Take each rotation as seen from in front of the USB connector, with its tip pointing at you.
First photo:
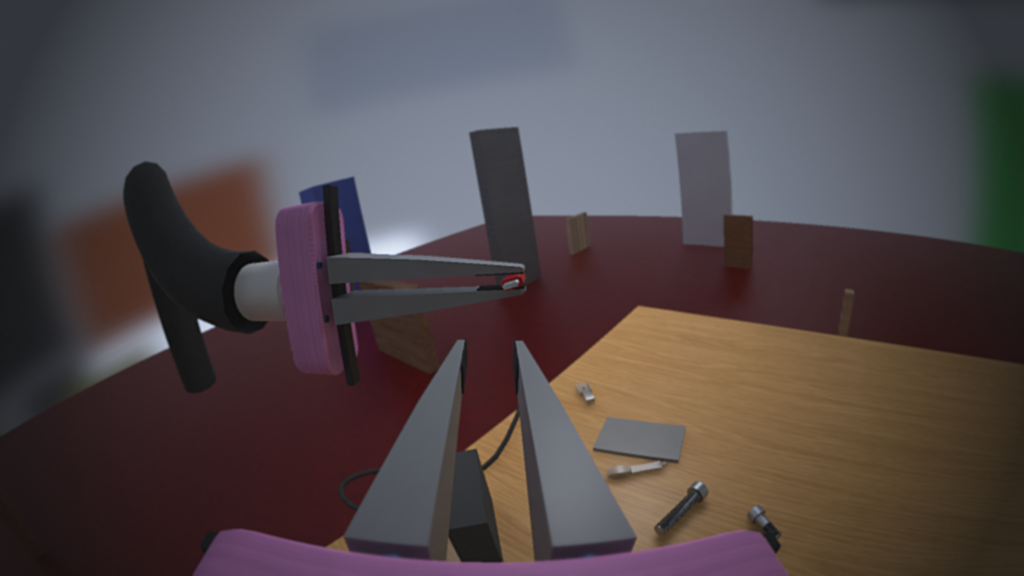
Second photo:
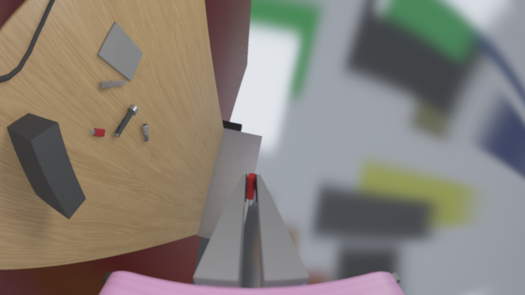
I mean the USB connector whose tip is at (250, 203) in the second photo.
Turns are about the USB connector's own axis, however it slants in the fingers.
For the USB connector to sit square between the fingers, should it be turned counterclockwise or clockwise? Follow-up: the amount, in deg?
Clockwise, 14°
